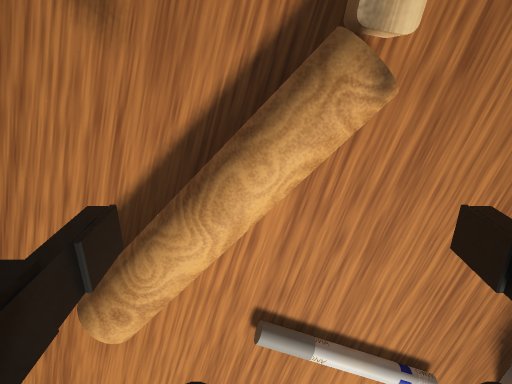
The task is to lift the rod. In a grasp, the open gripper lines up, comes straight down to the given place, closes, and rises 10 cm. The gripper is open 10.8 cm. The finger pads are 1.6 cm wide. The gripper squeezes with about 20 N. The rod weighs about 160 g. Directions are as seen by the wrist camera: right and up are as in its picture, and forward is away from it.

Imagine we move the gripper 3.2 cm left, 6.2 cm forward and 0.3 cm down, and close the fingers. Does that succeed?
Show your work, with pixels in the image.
Open fingertips: [109, 220] and [319, 220]
Their height above the table: 3.3 cm
Way in: clear.
The fingers overlap it by 0.8 cm from their tips.
They meet a corner or a slope.
That's too steep for friction to hold.
Answer: No

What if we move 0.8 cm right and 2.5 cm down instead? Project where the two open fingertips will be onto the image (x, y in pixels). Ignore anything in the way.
[146, 305] and [480, 305]

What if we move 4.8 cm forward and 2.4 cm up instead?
[162, 164] and [392, 164]

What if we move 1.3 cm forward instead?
[135, 222] and [433, 222]

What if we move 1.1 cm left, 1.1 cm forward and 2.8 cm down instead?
[102, 300] and [405, 300]
